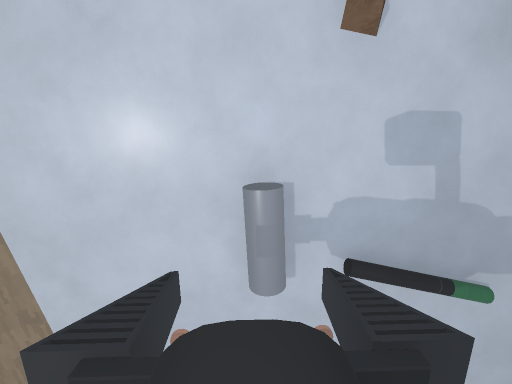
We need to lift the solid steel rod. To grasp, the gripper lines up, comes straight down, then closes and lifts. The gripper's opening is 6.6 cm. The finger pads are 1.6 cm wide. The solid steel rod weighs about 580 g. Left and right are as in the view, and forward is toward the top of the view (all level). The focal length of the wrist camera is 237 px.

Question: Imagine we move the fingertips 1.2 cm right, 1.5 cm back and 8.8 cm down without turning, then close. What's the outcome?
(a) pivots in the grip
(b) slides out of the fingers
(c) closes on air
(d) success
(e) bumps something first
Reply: d

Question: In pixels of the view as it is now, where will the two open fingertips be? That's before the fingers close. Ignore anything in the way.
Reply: [225, 238] and [303, 237]

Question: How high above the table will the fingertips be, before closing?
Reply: 1.7 cm
